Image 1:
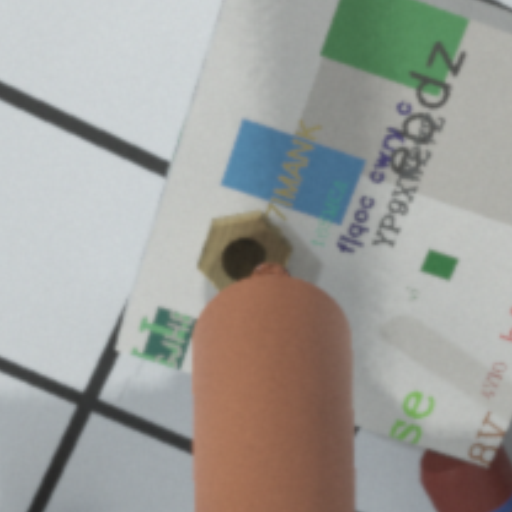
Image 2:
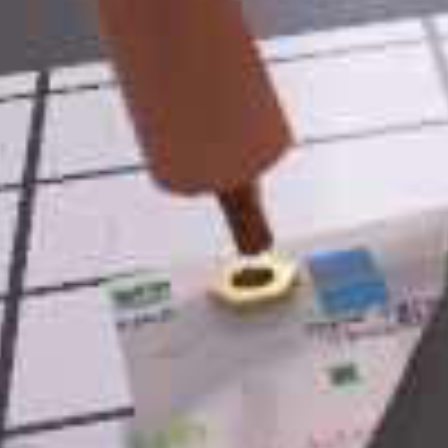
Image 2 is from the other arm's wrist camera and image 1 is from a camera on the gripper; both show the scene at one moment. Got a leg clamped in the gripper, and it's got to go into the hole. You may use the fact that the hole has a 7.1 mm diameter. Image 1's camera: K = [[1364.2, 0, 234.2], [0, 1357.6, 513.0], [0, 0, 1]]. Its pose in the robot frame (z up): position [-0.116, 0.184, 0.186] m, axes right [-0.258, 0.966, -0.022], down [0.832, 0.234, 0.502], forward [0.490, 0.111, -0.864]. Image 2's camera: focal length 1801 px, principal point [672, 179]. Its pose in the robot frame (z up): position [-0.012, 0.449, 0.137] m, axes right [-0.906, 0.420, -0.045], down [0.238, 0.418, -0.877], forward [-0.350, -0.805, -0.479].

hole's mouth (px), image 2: [253, 277]
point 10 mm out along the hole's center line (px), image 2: [242, 222]
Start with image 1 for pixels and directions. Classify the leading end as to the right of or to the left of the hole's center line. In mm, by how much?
4 mm right
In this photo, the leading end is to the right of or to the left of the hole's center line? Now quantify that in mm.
4 mm right
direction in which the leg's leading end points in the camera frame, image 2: [0.17, 0.81, 0.57]
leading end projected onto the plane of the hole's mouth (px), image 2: [264, 287]
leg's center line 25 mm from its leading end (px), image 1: [272, 376]
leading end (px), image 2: [256, 245]
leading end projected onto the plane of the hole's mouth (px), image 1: [270, 261]
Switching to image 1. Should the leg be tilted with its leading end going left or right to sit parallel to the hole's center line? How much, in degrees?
1 degree right
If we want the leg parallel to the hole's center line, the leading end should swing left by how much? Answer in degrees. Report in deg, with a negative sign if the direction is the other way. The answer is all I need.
-1
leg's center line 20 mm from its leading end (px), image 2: [216, 139]
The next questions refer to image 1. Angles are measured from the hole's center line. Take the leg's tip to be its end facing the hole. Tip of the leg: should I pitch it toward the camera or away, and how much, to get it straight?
Away, 10°
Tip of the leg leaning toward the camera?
Yes
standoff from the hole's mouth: 8 mm
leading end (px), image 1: [270, 279]
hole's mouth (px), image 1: [244, 260]
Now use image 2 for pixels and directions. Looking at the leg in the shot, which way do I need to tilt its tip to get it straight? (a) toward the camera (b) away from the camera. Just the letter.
a
